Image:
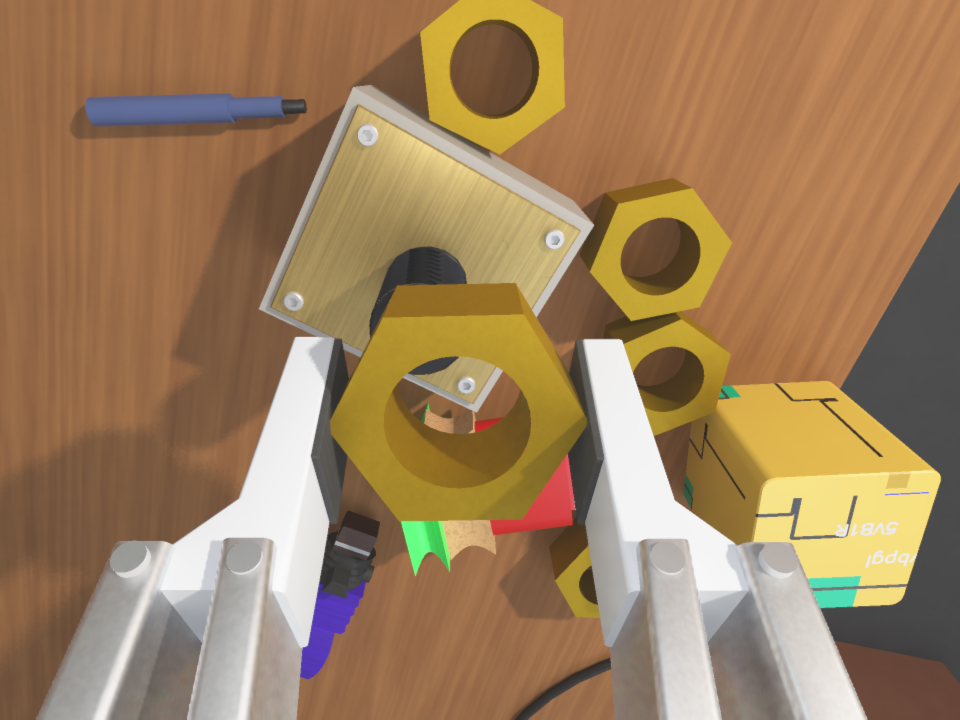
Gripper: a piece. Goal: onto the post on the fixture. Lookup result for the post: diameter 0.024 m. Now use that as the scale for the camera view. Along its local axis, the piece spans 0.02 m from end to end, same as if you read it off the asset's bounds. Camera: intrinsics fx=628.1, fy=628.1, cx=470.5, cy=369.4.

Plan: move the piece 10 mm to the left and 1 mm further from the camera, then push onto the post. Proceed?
No. Tilt the piece's back end 3 degrees further from the camera, pivoting on its leading end. Then make that move, and guide it straight on.
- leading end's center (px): (459, 378)
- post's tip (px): (417, 332)
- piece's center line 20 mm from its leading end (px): (457, 424)
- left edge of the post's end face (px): (371, 327)
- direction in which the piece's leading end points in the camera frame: [0.00, -0.38, 0.93]
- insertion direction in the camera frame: [-0.01, -0.43, 0.90]
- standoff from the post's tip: 25 mm
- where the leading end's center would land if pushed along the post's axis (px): (460, 331)
